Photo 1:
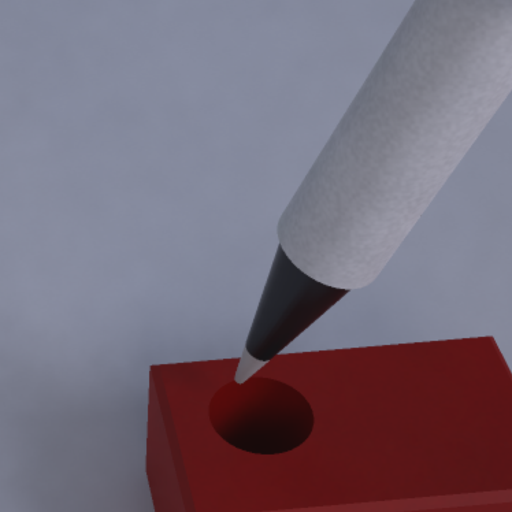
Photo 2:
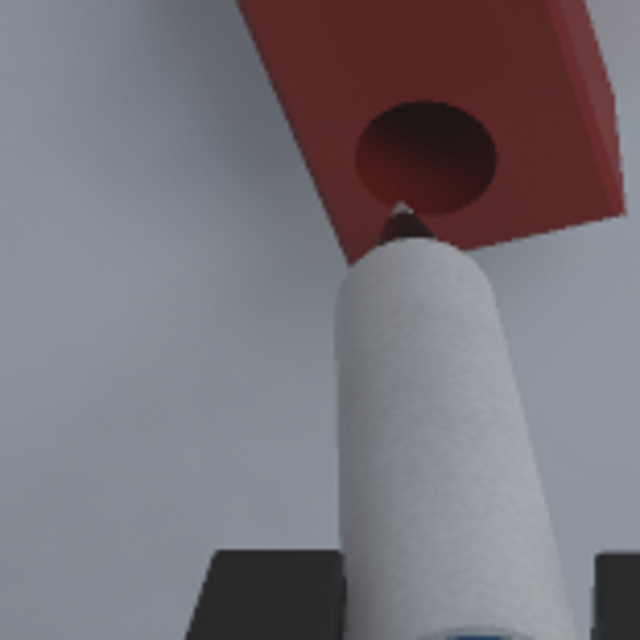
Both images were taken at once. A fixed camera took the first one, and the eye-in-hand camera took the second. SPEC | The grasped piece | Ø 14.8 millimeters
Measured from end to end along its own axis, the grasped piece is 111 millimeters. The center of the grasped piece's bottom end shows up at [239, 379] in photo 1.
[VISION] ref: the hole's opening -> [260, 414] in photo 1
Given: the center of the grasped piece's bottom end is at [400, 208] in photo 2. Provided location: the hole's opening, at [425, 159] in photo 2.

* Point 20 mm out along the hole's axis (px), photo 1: [271, 315]
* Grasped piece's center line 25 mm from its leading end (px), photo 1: [308, 275]
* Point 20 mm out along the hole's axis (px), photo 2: [421, 275]
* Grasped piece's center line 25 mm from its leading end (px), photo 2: [411, 289]
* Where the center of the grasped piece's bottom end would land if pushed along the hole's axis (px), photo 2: [402, 186]
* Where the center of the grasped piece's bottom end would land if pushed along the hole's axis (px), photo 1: [237, 398]
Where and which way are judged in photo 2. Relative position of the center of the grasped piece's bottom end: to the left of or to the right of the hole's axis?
Left
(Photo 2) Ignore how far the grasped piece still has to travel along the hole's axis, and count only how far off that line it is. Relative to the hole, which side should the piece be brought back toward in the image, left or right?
Right
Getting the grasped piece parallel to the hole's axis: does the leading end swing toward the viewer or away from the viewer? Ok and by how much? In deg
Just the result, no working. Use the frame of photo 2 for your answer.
19 deg toward
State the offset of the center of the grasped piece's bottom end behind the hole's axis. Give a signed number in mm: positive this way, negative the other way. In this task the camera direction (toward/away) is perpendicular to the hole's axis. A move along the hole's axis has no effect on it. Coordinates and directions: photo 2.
3.8
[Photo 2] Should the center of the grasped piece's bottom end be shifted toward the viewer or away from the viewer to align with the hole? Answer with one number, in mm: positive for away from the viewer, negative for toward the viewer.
-3.8
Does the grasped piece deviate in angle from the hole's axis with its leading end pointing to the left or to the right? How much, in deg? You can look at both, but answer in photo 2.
4 deg left
